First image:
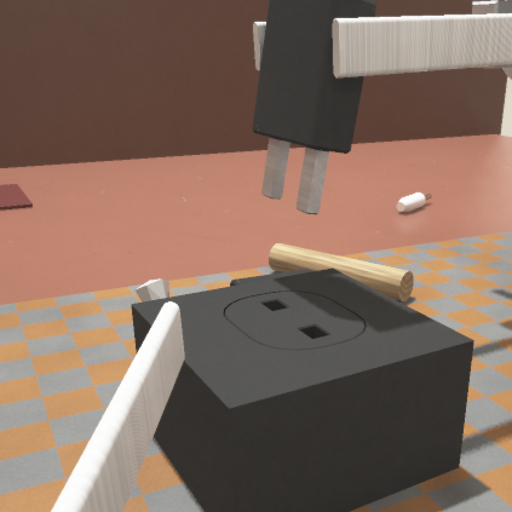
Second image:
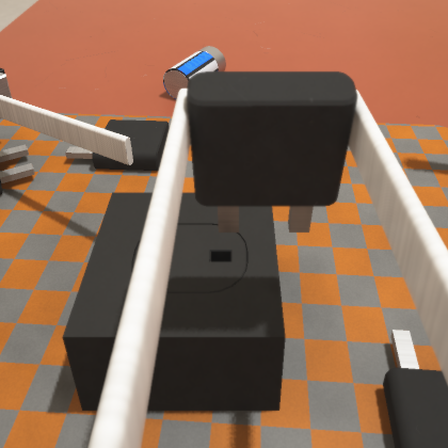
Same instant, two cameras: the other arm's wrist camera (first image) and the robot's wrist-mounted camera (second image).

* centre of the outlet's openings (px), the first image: (293, 317)
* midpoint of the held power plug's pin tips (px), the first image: (288, 204)
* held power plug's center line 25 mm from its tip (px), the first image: (301, 118)
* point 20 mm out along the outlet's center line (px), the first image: (293, 247)
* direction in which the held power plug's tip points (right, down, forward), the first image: [-0.17, 0.94, 0.30]
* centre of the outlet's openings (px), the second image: (190, 255)
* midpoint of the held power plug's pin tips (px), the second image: (263, 228)
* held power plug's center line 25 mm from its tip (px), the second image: (266, 174)
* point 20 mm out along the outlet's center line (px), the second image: (187, 213)
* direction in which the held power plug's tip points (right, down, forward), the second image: [0.00, 0.77, 0.64]
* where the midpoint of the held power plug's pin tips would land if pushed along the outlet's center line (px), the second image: (261, 283)
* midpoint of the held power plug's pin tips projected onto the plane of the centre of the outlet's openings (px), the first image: (288, 283)
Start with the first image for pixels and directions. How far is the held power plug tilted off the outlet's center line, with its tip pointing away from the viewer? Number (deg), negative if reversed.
-5
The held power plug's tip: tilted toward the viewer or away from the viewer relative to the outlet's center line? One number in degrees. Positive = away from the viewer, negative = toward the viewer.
-5
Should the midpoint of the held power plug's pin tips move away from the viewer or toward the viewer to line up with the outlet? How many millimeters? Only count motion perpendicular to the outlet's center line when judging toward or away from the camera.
28.0 mm toward
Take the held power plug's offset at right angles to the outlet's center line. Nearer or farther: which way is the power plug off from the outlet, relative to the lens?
Farther
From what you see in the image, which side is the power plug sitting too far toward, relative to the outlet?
The left
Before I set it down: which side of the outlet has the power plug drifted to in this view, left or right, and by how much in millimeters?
Left, 1.3 millimeters
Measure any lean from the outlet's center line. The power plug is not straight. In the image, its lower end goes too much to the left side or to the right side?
left
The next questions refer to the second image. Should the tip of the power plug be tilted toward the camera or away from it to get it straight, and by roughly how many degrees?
Toward the camera, 10°
